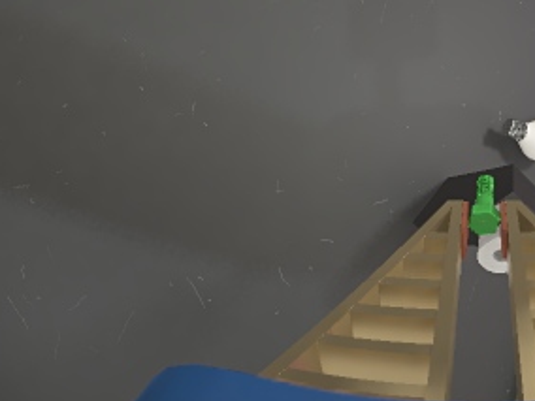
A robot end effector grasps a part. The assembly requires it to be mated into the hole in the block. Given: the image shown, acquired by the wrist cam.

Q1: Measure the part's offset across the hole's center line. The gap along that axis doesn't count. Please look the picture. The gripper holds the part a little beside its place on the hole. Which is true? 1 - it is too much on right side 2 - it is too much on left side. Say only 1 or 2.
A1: 2
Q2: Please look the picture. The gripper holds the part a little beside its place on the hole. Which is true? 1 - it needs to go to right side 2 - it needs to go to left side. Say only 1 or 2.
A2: 1
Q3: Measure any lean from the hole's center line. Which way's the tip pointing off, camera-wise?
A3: Away from the camera.
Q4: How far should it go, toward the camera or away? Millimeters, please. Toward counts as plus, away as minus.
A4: -43 mm
